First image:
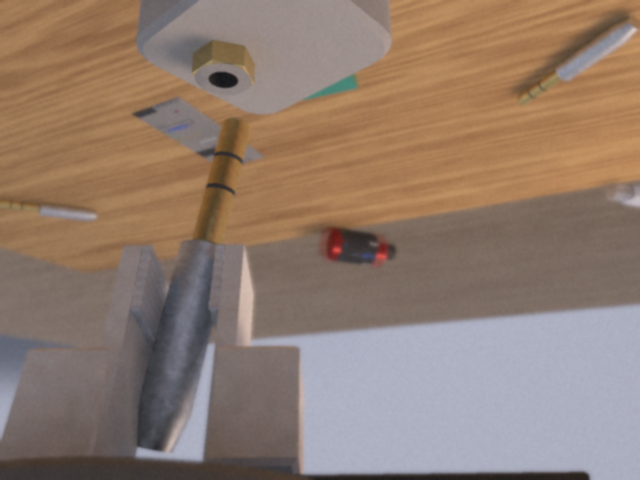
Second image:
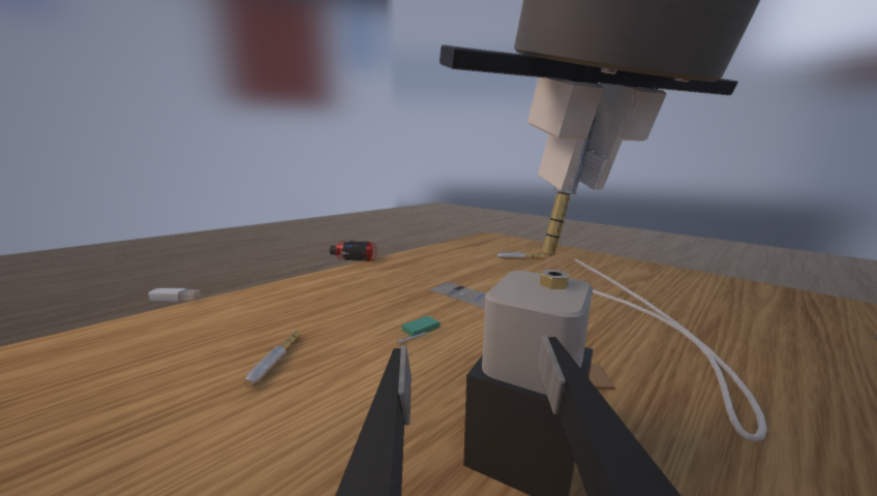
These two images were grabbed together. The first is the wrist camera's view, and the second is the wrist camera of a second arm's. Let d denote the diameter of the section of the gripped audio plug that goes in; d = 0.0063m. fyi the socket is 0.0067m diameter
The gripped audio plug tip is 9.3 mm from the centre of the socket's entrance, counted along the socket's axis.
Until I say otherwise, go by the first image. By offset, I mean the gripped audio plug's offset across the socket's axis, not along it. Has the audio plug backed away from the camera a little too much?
Yes

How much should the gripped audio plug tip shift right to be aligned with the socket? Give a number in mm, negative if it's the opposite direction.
-3.6

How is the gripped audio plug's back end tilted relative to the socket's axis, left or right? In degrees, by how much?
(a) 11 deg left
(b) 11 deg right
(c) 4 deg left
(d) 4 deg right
a
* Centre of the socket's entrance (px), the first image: [223, 79]
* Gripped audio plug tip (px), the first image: [237, 122]
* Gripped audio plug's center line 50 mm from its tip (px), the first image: [181, 343]
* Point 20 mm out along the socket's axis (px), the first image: [219, 161]
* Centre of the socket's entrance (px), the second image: [555, 273]
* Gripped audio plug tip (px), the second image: [548, 254]
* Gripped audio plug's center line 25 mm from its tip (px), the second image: [561, 203]
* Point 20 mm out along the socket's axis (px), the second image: [559, 233]
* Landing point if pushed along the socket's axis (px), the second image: [546, 272]
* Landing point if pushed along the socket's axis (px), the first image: [239, 86]

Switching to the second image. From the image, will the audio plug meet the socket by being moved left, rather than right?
No

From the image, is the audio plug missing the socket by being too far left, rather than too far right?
Yes

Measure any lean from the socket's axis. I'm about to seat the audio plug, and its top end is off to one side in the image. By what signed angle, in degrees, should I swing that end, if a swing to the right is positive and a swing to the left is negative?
-9°

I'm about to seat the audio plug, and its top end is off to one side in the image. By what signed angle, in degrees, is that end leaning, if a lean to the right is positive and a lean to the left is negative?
9°
